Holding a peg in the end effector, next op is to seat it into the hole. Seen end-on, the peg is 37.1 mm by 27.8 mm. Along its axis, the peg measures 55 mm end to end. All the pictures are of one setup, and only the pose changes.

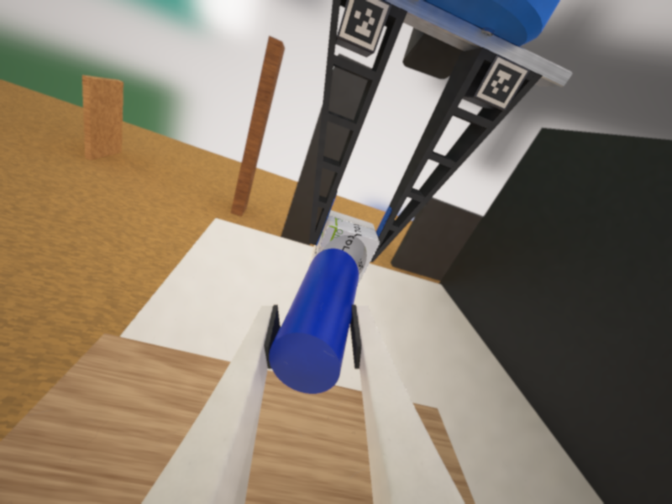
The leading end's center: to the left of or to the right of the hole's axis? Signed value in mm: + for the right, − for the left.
-5.8
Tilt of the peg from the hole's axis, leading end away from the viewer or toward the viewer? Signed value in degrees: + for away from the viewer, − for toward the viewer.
-1
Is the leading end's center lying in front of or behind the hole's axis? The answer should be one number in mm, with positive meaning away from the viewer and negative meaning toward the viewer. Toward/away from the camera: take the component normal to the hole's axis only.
-5.1
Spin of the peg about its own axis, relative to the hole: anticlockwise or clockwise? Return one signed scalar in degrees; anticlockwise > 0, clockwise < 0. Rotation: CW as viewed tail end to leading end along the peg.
10
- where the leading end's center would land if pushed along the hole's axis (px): x=332, y=255

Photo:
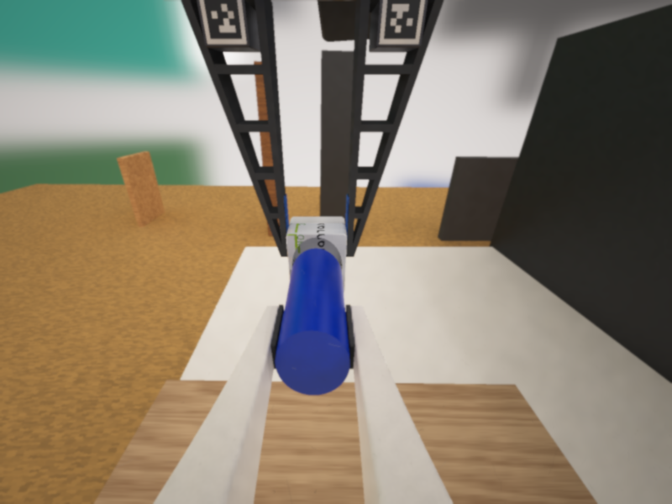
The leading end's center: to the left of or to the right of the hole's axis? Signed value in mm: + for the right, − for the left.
0.0
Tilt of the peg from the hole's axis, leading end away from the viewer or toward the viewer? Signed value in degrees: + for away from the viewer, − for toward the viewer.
0
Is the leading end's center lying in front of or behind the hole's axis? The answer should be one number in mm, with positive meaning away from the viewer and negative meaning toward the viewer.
0.0
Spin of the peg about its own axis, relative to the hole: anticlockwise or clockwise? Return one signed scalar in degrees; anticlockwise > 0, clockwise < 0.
0
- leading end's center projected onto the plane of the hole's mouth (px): x=317, y=266

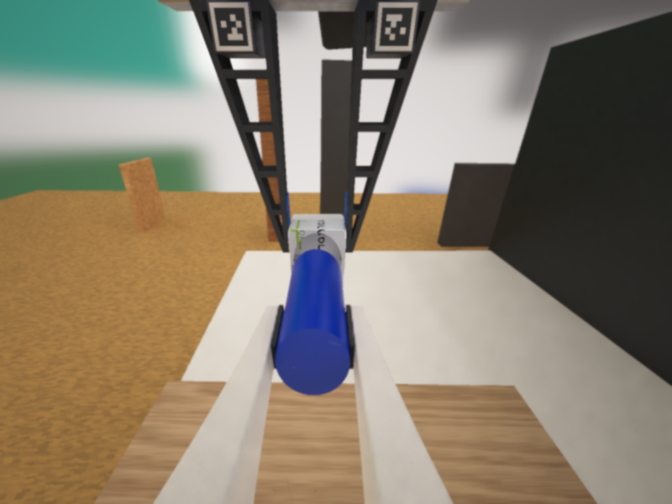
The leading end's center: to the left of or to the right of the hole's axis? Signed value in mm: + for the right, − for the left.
0.0
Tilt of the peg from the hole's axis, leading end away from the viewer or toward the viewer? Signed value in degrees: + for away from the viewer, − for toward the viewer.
0
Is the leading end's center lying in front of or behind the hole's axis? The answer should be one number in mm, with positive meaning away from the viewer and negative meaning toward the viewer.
-0.1
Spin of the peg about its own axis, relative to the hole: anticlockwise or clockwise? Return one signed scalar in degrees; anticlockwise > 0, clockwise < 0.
0
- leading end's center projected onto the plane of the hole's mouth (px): x=317, y=261

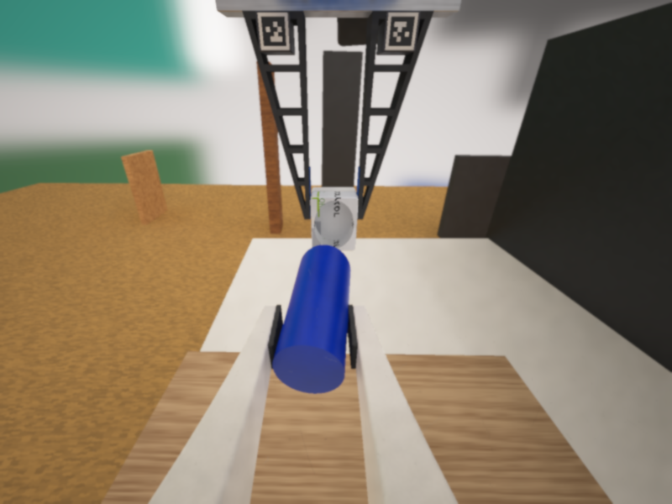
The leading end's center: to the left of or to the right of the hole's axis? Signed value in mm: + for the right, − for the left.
-6.6
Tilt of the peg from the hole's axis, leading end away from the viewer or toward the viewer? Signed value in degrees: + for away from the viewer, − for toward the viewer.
-9
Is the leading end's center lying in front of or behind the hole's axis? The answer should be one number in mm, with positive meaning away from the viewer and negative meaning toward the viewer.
-1.5
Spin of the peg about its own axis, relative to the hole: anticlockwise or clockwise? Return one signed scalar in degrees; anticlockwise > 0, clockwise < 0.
-3
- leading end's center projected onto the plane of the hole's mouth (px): x=324, y=224

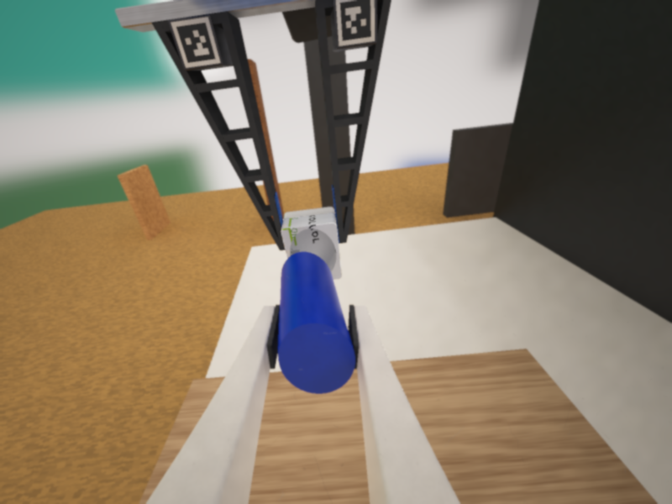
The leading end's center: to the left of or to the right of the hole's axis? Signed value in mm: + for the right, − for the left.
-3.2
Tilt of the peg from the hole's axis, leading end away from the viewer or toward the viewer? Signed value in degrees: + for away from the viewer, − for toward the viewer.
6
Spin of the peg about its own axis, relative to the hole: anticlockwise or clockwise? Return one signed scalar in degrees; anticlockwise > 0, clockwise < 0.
9
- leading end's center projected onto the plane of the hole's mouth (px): x=308, y=255

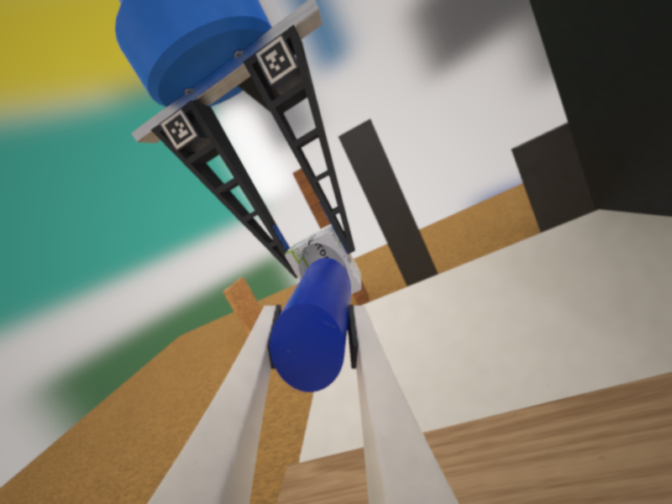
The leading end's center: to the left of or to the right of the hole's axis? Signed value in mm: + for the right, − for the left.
4.8
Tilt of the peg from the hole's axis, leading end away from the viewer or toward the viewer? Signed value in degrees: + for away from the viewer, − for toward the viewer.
2
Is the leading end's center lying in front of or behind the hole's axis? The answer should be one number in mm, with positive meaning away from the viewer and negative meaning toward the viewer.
1.5
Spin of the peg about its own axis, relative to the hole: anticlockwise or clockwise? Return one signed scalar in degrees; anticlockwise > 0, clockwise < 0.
-30
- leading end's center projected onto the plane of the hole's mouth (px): x=329, y=276
